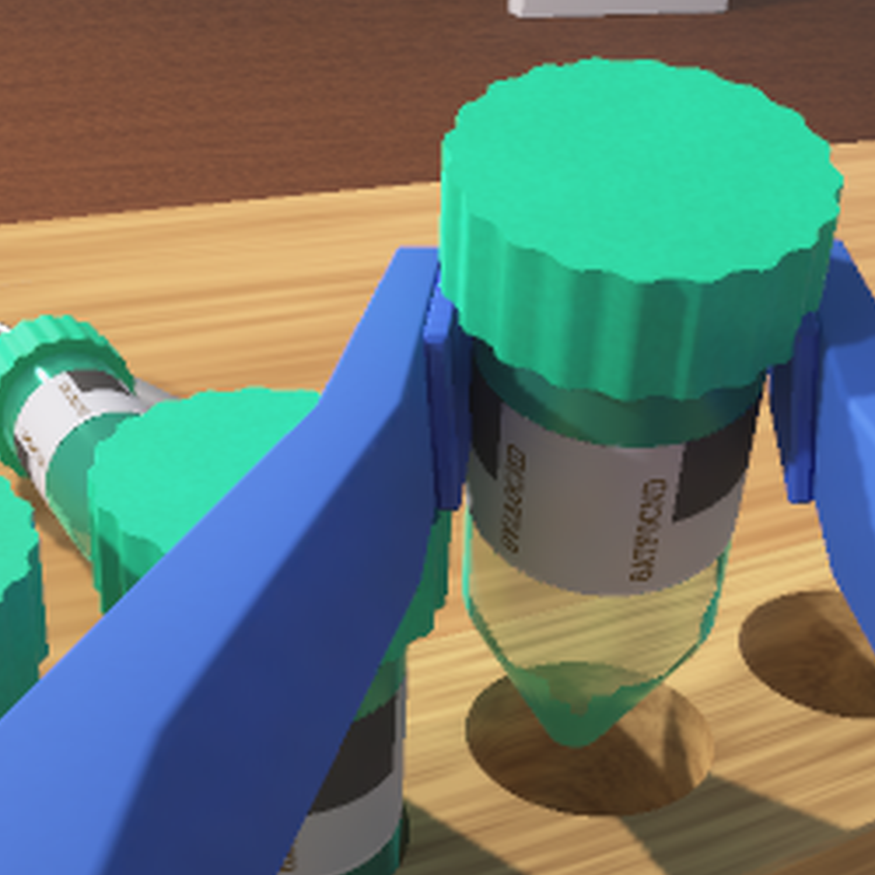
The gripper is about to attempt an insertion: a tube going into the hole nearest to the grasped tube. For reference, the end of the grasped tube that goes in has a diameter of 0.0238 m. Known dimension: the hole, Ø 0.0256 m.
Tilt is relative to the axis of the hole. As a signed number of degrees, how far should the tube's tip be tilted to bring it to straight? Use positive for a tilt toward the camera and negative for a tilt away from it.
+15°
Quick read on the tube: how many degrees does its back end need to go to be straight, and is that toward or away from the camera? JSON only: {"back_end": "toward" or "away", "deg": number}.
{"back_end": "away", "deg": 15}
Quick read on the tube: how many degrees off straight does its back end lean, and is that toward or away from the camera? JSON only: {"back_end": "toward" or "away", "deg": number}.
{"back_end": "toward", "deg": 15}
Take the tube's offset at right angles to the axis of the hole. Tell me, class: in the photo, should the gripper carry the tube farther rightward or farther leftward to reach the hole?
It should carry it farther rightward.
